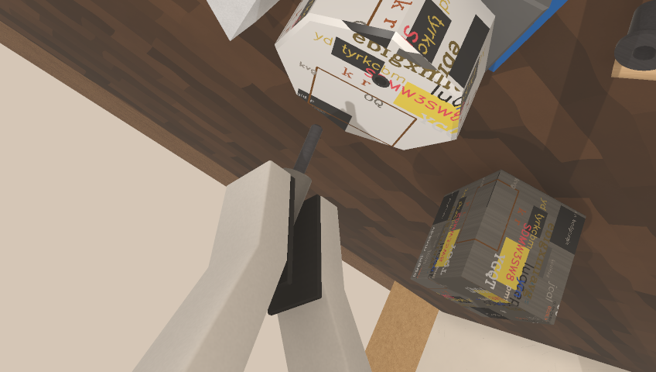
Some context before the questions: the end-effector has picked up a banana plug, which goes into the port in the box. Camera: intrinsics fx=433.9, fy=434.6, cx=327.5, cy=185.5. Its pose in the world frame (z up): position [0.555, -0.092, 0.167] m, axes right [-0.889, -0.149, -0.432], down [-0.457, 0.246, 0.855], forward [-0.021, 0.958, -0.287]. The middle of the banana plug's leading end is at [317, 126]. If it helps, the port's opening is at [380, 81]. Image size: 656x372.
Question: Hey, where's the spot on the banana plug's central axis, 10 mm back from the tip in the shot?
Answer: [306, 153]

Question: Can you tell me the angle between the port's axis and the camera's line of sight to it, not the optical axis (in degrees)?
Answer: 58

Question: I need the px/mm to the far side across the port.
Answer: 1.6

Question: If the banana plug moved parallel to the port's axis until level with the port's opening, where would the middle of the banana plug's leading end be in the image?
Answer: [348, 69]

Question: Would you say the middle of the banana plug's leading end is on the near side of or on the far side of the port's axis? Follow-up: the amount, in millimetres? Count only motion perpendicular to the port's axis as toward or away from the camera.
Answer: 3.2 mm to the far side

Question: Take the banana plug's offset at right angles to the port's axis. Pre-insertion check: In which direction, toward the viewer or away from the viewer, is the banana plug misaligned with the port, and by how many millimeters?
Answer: Away from the viewer, 3.2 mm

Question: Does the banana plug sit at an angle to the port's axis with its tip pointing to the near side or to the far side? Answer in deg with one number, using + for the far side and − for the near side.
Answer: -2

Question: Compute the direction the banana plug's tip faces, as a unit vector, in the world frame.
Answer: [0.09, -0.03, -1.00]

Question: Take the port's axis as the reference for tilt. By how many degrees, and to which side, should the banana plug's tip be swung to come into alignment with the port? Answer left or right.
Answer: 5 degrees, right

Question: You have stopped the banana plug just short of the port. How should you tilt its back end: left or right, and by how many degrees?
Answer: Left, 5°

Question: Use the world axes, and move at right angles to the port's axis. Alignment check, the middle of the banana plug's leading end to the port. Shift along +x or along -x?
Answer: -x

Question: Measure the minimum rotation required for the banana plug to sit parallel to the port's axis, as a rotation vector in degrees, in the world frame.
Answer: [2, 5, 0]

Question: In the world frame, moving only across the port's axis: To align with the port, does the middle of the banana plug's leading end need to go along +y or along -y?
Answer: -y
